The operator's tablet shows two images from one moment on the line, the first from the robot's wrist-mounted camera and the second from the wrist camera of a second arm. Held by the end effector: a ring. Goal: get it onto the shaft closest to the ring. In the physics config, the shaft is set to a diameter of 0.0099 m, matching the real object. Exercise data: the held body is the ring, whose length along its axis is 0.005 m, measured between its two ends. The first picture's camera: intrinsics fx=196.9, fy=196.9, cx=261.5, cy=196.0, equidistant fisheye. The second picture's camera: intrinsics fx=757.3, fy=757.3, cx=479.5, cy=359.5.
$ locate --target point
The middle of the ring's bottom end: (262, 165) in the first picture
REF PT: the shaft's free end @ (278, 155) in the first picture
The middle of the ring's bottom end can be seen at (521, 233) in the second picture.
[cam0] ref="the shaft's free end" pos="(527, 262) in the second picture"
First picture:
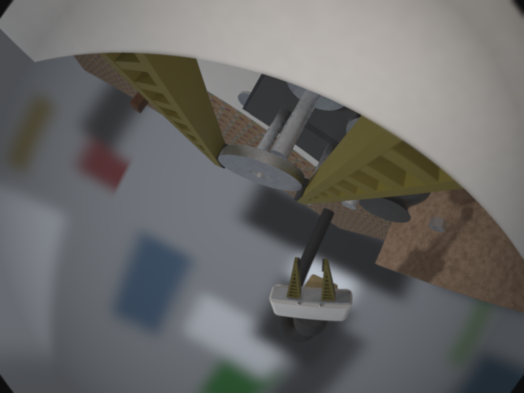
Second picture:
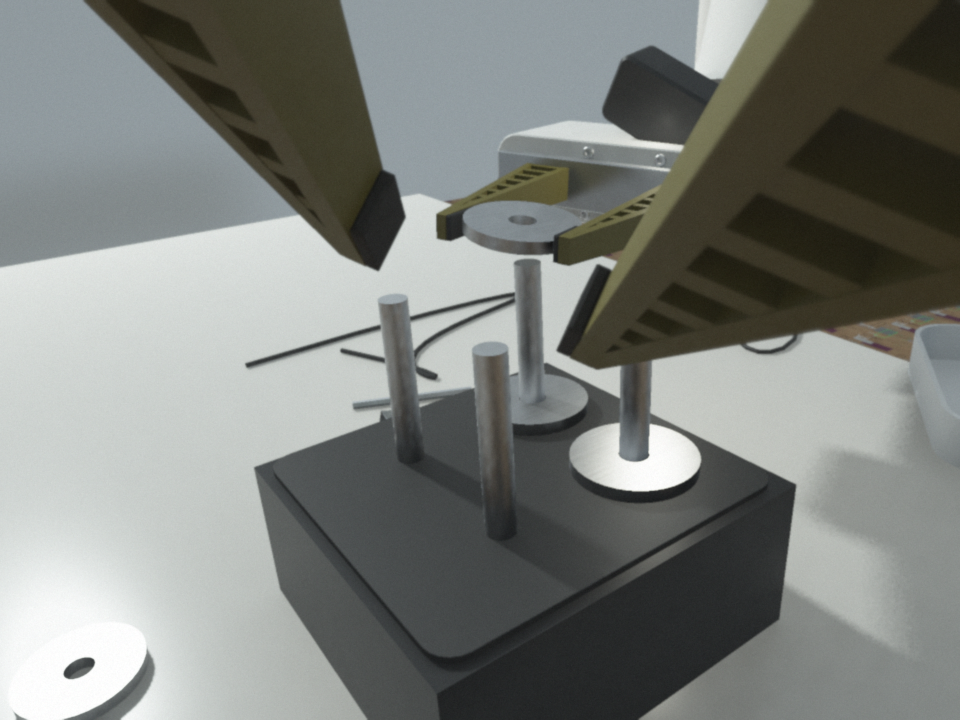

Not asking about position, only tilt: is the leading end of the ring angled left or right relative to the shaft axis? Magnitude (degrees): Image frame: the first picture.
left, 9°
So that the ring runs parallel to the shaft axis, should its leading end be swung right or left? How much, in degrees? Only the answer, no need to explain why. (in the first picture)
right, 9°
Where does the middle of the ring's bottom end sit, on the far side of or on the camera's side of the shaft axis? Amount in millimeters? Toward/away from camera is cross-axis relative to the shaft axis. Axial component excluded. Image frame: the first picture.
camera's side, 2.6 mm
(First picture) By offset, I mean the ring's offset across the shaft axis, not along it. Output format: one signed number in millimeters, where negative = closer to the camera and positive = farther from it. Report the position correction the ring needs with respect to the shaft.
2.6
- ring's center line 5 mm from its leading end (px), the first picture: (259, 174)
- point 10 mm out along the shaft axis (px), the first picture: (269, 171)
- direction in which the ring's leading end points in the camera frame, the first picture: [0.33, -0.93, 0.13]
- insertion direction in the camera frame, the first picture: [0.47, -0.87, 0.13]
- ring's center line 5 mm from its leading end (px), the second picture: (522, 220)
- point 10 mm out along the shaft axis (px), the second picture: (526, 235)
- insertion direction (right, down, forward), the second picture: [0.06, 0.91, 0.41]
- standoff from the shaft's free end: 9.6 mm
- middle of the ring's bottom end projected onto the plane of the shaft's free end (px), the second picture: (522, 258)
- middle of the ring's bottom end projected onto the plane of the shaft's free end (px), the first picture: (271, 149)
